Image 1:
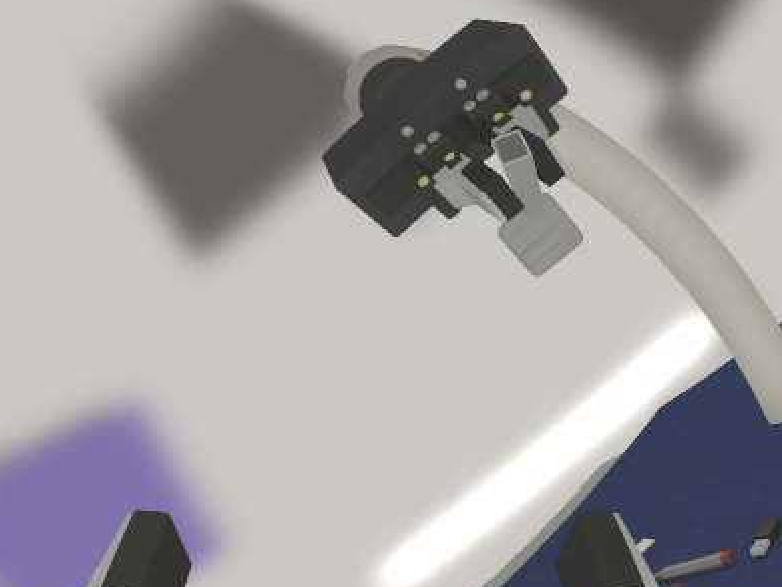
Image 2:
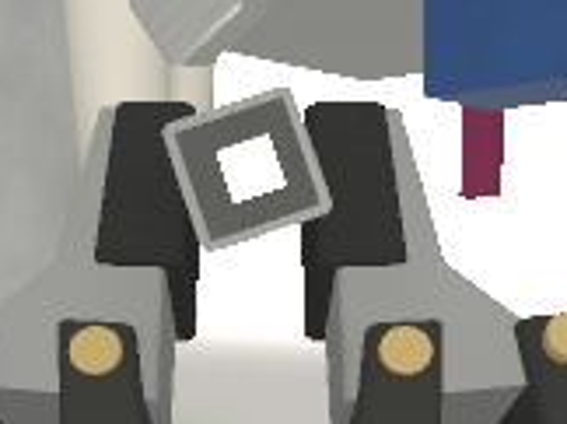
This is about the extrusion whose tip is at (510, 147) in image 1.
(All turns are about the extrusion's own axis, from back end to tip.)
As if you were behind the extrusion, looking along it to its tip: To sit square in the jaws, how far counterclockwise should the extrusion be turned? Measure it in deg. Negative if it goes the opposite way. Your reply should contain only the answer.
-19
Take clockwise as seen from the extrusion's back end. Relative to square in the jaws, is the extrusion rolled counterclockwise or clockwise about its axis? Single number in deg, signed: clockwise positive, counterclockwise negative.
-19
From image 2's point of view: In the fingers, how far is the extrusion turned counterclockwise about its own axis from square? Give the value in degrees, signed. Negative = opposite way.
19
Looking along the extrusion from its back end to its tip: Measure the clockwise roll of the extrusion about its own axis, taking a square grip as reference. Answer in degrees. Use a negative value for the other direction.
-19
